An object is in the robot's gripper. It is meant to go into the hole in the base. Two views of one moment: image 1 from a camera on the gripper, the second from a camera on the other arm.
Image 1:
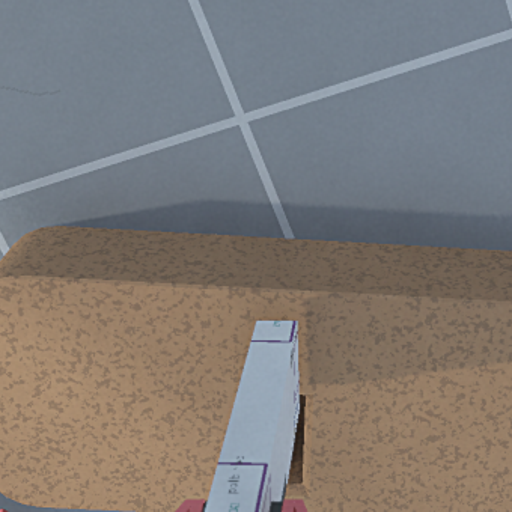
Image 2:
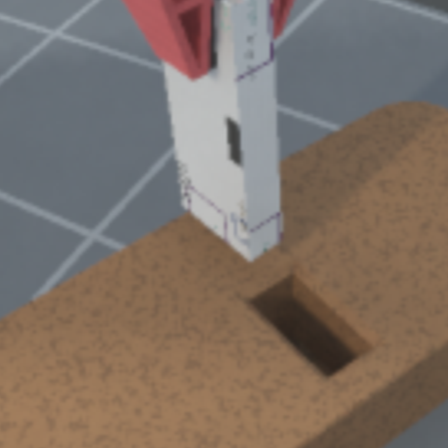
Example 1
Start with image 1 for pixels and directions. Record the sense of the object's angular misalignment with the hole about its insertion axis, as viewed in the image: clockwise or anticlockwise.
anticlockwise

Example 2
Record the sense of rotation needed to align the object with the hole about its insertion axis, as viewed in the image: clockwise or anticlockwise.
clockwise

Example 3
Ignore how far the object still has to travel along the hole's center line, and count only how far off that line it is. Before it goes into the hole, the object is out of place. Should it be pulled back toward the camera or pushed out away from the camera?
Pushed out

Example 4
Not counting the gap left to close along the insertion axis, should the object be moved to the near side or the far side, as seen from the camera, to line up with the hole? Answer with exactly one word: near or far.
far

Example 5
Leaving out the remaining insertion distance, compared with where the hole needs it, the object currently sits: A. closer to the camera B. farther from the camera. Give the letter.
A
